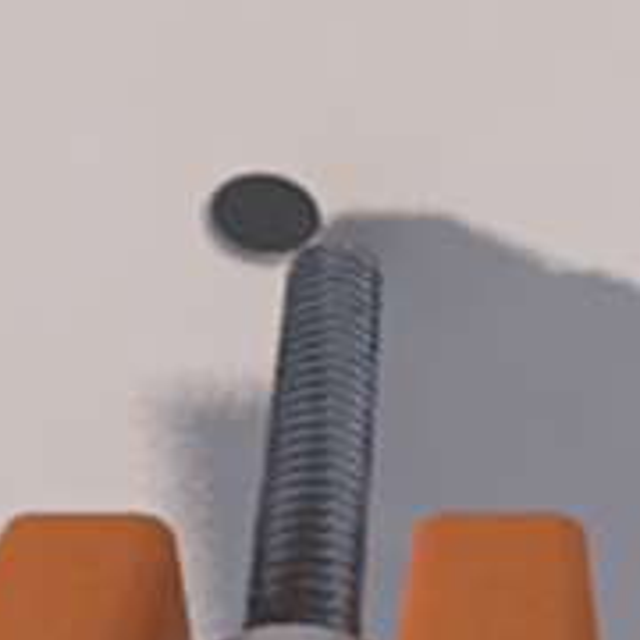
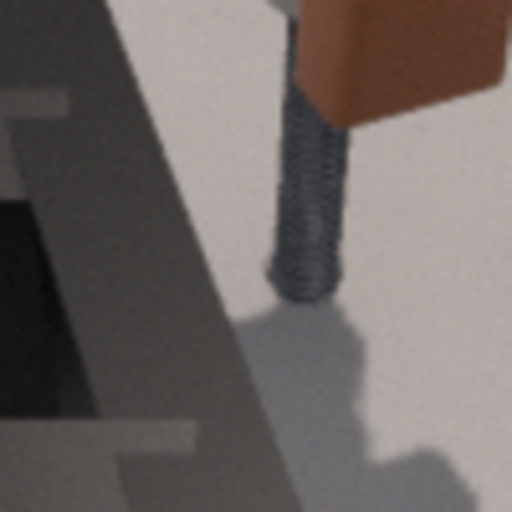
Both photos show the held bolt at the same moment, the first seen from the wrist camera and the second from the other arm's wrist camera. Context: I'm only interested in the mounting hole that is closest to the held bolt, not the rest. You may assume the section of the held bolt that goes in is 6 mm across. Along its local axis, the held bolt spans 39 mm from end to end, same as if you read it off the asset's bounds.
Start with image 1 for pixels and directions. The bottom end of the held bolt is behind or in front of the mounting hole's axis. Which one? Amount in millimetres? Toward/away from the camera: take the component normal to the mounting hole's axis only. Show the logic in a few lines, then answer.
Image 1: tip at (334, 277), mounting hole at (264, 223)
Image 2: tip at (304, 285), mounting hole at (304, 269)
Let g be the gap along the axis, d the offset away from image 1's camera, and s the offset to the right in image 1
s ≈ 4.8 mm
In image 1 it looks 2.2 mm out along the axis: 0.58 g + 0.81 d - 0.02 s = 2.2
In image 2 it looks -1.4 mm out along the axis: 0.74 g - 0.15 d - 0.65 s = -1.4
Solving: g = 2.5 mm, d = 1.0 mm
Final answer: 1.0 mm behind
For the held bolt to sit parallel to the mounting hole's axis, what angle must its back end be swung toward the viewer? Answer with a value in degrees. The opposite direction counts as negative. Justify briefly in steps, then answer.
If it were straight, the held bolt would be seen about 37° from end-on
It's seen about 37° from end-on
Its back end leans 37 - 37 = 0°
Final answer: 0
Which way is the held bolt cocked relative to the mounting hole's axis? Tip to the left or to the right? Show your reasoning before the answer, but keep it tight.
Tip at (334, 277)
20 mm back along its center line: (314, 502)
If it were straight, that would be at (292, 498)
The difference has a component of 22.2 px to the right
At about 18.98 px/mm, that's 22.2 / 18.98 = 1.2 mm
Its back end leans asin(1.2 / 20) = 3° that way, so its tip points to the left
Final answer: left
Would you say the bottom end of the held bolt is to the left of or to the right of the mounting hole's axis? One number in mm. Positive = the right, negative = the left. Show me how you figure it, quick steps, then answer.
Tip at (334, 277), mounting hole at (264, 223)
Gap along the axis ≈ 2.6 mm
Pushed straight in, it lands at (339, 252)
Its miss has a component of 79.9 px to the right
Scale that way ≈ 16.67 px/mm
Offset = 79.9 / 16.67 = 4.8 mm
Final answer: 4.8
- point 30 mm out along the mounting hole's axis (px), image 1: (181, 565)
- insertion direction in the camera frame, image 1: [-0.03, -0.53, 0.85]
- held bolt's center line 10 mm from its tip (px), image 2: (310, 202)
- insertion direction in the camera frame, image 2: [-0.07, 0.82, 0.56]
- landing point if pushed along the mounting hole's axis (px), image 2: (303, 307)
